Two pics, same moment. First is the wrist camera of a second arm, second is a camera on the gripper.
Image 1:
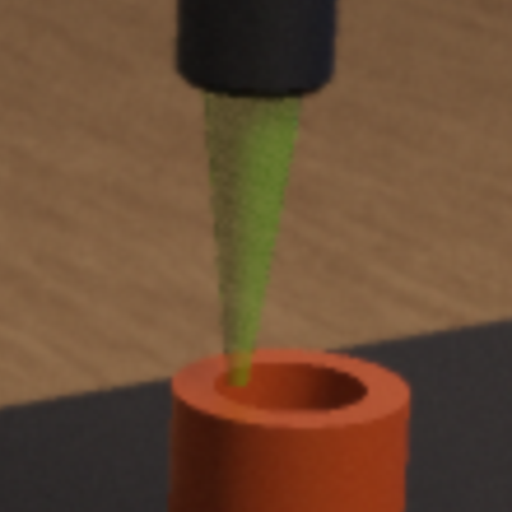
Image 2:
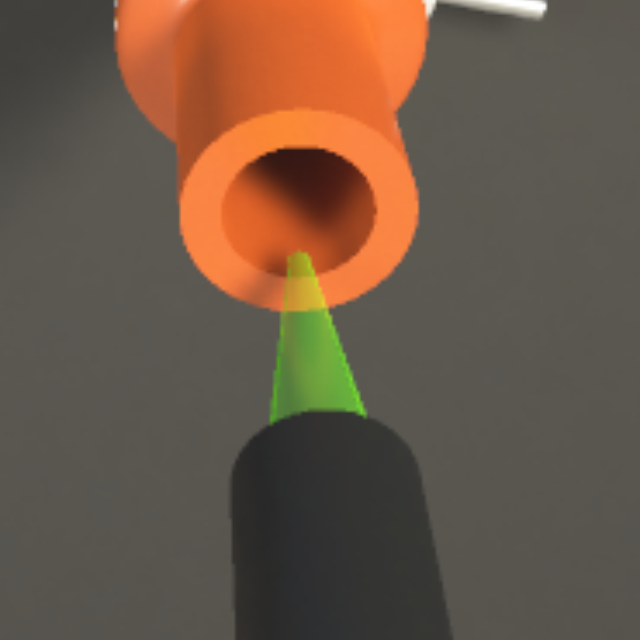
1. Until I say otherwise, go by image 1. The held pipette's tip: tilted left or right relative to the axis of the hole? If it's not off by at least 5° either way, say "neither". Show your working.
Tip at [236, 384]
30 mm back along its center line: [255, 36]
If it were straight, that would be at [249, 37]
The difference has a component of 6.4 px right
At about 12.17 px/mm, that's 6.4 / 12.17 = 0.5 mm
Its tail end leans asin(0.5 / 30) = 1° that way, so its tip points left
Final answer: neither

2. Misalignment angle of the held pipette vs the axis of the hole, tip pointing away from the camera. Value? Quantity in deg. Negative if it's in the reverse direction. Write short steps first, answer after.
Tip at [236, 384]
30 mm back along its center line: [255, 36]
If it were straight, that would be at [249, 37]
The difference has a component of 1.9 px away from the camera
At about 2.65 px/mm, that's 1.9 / 2.65 = 0.7 mm
Its tail end leans asin(0.7 / 30) = 1° that way, so its tip points toward the camera
Final answer: -1

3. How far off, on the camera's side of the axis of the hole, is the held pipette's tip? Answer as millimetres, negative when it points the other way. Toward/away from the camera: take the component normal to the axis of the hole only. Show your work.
Image 1: tip at [236, 384], hole at [290, 386]
Image 2: tip at [298, 259], hole at [298, 213]
Let g be the gap along the axis, d the offset away from image 1's camera, and s the offset to the right in image 1
s ≈ -4.6 mm
In image 1 it looks 0.0 mm out along the axis: 0.95 g + 0.32 d = 0.0
In image 2 it looks -0.6 mm across the axis (right is positive): -0.97 d + 0.22 s = -0.6
Solving: g = 0.1 mm, d = -0.4 mm
Final answer: +0.4
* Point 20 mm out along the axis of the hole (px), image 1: [299, 158]
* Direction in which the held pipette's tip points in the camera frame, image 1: [-0.04, 0.98, 0.21]
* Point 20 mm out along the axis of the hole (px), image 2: [323, 371]
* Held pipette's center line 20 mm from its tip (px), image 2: [317, 418]
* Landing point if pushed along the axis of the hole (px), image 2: [298, 258]
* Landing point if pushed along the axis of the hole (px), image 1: [236, 386]

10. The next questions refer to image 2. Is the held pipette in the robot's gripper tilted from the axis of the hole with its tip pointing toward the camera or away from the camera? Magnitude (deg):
1° away
